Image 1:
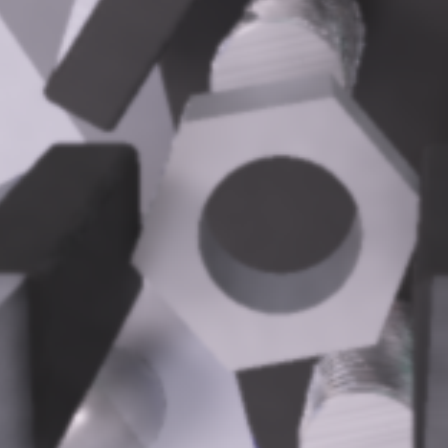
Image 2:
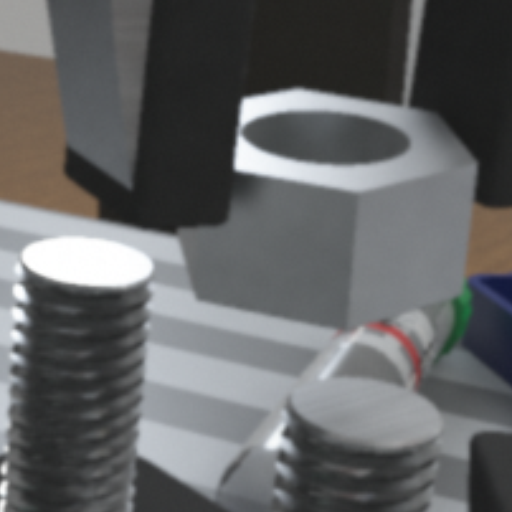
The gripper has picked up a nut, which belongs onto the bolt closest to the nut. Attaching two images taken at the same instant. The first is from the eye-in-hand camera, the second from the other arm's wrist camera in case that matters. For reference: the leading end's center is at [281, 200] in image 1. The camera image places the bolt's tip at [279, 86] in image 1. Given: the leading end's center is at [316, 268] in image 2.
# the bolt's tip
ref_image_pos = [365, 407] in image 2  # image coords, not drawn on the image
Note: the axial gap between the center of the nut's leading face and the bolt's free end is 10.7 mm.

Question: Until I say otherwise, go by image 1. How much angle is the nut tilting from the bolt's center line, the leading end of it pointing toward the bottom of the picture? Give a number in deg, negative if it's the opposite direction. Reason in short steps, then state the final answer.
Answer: Leading end at [281, 200]
10 mm back along its center line: [280, 225]
If it were straight, that would be at [271, 228]
The difference has a component of 2.4 px toward the top of the picture
At about 9.56 px/mm, that's 2.4 / 9.56 = 0.3 mm
Its back end leans asin(0.3 / 10) = 2° that way, so its leading end points toward the bottom of the picture
=> 2

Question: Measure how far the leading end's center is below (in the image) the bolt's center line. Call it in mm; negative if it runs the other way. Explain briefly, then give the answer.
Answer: Leading end at [281, 200], bolt at [279, 86]
Gap along the axis ≈ 10.7 mm
Pushed straight on, it lands at [290, 173]
Its miss has a component of 86.8 px toward the bottom of the picture
Scale that way ≈ 8.7 px/mm
Offset = 86.8 / 8.7 = 10.0 mm
=> 10.0

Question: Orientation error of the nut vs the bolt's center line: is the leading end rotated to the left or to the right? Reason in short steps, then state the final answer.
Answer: Leading end at [281, 200]
10 mm back along its center line: [280, 225]
If it were straight, that would be at [271, 228]
The difference has a component of 9.1 px to the right
At about 9.94 px/mm, that's 9.1 / 9.94 = 0.9 mm
Its back end leans asin(0.9 / 10) = 5° that way, so its leading end points to the left
=> Left
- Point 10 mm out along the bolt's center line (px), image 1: [269, 107]
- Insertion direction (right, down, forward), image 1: [-0.01, -0.18, 0.98]
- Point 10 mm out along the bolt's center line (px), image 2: [381, 311]
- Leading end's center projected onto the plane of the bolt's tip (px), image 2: [302, 368]

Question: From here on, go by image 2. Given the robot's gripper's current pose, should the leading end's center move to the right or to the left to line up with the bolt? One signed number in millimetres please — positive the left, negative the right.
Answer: -6.8

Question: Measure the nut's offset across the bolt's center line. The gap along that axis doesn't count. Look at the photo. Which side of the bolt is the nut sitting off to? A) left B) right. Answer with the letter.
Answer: A
